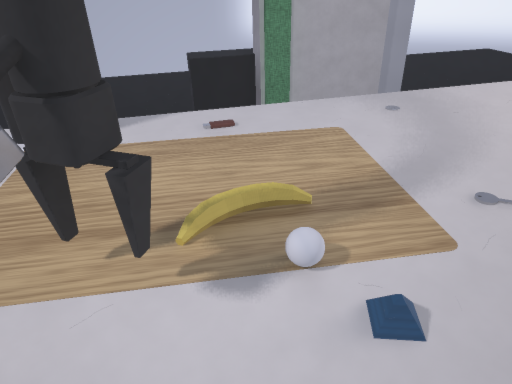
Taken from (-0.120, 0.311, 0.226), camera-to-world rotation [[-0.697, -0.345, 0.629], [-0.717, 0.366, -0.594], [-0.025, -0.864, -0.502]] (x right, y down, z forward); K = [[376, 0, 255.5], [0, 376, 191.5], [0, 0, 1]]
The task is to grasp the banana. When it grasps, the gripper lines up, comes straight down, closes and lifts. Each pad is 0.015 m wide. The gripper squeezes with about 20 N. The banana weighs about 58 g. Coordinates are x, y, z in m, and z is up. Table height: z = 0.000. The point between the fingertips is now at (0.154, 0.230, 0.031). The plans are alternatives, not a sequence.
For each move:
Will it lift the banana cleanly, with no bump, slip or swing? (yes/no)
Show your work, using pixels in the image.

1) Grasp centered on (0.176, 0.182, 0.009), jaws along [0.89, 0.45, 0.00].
Open fingertips: (117, 224) and (176, 236)
Their height above the table: 0.009 m
Way in: a finger hits the banana at (183, 232).
Answer: no

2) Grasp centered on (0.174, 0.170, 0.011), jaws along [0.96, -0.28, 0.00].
Open fingertips: (148, 208) and (167, 243)
Their height above the table: 0.011 m
Way in: clear.
Between the pads: nothing. They close 0.009 m to the side of it.
Answer: no
